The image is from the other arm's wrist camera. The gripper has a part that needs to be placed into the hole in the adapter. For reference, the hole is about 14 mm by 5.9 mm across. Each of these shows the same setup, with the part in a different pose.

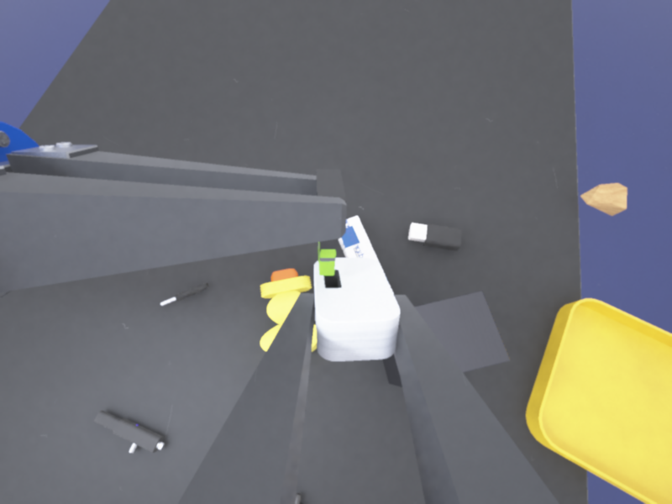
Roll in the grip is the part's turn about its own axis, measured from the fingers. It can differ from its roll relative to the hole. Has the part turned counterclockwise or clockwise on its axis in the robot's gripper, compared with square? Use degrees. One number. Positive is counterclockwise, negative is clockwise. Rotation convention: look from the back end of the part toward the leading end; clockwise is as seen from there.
0

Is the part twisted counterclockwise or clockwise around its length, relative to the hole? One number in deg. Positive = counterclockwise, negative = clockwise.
0

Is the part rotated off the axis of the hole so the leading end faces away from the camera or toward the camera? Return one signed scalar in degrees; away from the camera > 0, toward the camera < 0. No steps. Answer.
+16

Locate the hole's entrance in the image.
(332, 278)

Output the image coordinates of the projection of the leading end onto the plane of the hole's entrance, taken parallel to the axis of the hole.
(325, 279)

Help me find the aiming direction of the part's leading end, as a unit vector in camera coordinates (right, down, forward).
[-0.05, 0.76, 0.65]

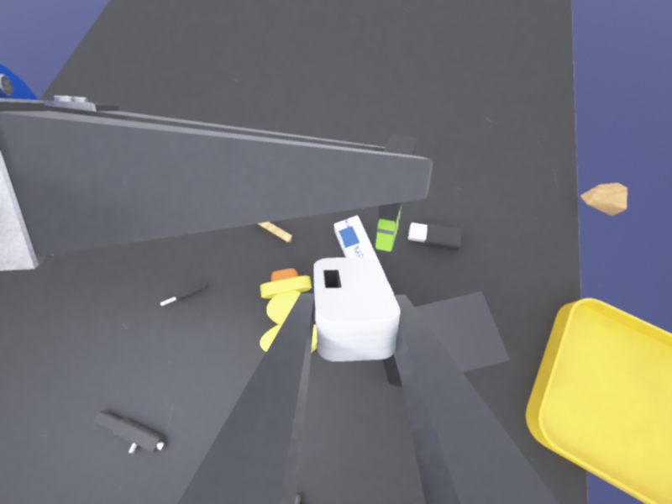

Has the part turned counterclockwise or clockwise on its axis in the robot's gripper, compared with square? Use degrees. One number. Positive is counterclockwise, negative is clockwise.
-31

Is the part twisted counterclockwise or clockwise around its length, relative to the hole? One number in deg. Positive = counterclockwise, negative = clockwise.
-22

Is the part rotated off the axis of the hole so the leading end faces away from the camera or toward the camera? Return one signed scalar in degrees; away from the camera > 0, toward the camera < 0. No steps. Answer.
+16

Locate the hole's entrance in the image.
(332, 278)

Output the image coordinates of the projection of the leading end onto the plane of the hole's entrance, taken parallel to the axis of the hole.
(383, 281)

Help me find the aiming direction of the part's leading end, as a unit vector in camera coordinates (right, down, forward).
[0.00, 0.76, 0.65]

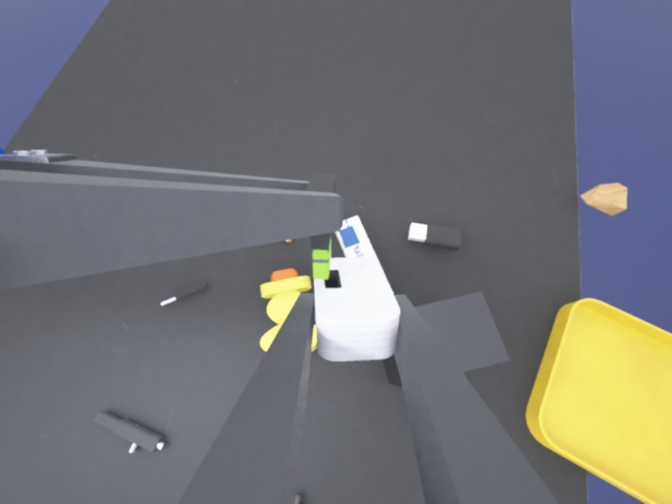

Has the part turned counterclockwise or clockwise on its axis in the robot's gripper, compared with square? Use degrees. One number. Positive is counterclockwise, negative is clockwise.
-16

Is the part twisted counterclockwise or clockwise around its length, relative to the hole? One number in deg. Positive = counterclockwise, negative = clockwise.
-8

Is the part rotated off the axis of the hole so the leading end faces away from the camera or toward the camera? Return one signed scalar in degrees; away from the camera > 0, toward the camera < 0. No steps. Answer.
+8

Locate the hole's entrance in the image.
(332, 278)

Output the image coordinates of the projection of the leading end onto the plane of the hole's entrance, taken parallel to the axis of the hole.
(322, 279)

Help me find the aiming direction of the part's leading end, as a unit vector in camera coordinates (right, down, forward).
[-0.01, 0.84, 0.54]

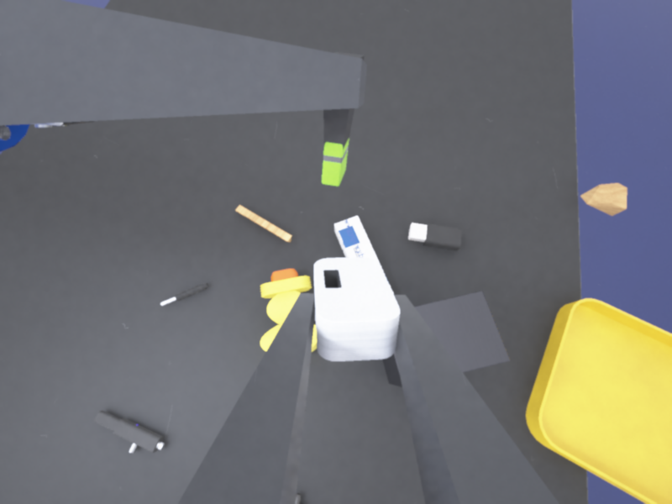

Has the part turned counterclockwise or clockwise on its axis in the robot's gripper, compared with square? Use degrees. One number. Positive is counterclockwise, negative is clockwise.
-14

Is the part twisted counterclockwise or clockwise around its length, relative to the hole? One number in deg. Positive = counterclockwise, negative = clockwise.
-14

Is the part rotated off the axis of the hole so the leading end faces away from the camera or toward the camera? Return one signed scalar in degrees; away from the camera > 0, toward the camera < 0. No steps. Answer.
+10

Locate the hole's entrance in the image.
(332, 278)

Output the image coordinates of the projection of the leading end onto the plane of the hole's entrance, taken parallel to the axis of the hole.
(332, 285)

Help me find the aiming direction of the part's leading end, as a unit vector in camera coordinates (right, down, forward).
[-0.09, 0.82, 0.57]

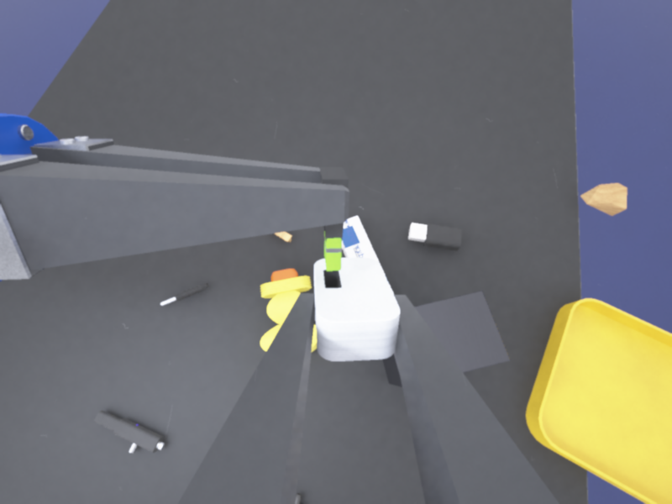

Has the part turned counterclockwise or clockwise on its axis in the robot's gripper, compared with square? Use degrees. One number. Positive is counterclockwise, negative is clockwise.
0

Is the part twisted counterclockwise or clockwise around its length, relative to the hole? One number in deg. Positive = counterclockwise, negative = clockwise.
0

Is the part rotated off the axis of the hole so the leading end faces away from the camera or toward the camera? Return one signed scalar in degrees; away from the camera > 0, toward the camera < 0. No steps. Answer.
0

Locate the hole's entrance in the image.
(332, 278)

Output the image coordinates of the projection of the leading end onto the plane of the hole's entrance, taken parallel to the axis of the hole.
(332, 278)

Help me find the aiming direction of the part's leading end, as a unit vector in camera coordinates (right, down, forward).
[-0.01, 0.91, 0.42]

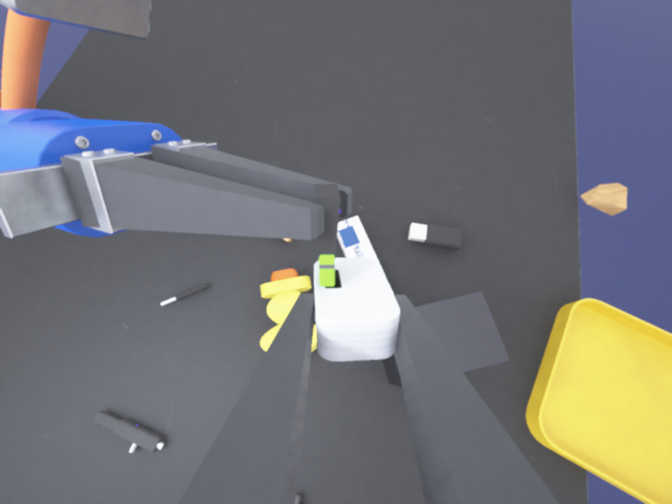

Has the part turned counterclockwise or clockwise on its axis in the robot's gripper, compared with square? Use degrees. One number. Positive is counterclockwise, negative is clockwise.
+30

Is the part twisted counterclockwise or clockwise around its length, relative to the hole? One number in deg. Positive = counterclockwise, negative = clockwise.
-1

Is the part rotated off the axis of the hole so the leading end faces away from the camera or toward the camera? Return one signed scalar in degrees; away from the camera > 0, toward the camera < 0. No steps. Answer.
-1

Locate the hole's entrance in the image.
(332, 278)

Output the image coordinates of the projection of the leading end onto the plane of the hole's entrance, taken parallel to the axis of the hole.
(326, 280)

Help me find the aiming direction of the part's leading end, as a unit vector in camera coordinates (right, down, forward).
[-0.01, 0.92, 0.40]

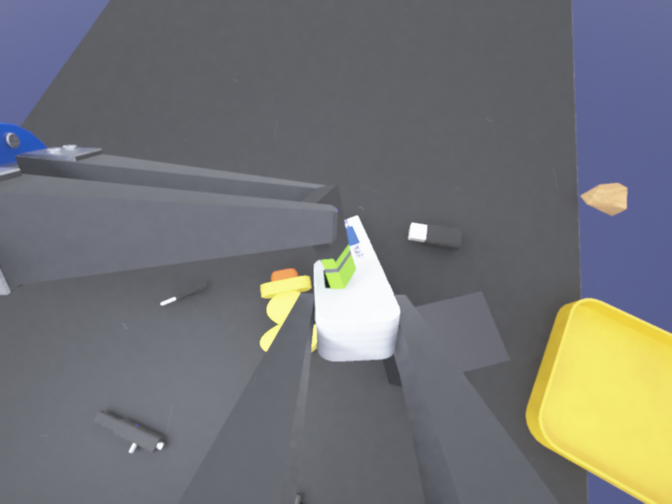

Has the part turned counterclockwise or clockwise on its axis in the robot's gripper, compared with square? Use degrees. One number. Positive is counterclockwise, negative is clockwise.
-28

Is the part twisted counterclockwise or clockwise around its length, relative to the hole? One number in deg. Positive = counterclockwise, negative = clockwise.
-28

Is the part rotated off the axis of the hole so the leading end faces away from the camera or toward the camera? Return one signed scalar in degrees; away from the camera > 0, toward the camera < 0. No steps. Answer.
0

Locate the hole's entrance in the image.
(332, 278)

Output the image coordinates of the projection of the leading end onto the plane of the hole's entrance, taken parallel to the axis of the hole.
(344, 282)

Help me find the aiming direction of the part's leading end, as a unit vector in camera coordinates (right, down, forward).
[0.29, 0.87, 0.40]

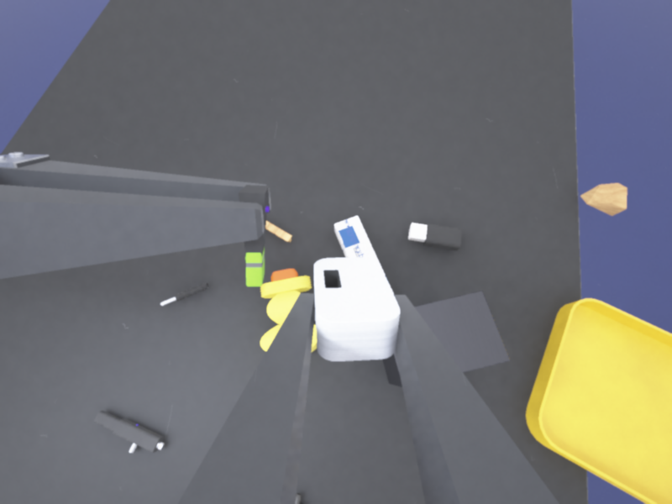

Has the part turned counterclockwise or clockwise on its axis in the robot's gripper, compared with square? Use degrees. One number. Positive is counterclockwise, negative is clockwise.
+2

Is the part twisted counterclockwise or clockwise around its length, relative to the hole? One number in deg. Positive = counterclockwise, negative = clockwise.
+3

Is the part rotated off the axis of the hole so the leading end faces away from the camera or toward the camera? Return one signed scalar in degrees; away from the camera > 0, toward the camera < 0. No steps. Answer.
-7

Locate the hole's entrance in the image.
(332, 278)

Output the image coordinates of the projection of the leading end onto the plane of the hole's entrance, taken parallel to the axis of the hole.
(256, 281)

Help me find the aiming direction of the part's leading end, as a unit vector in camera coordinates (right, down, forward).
[-0.06, 0.95, 0.30]
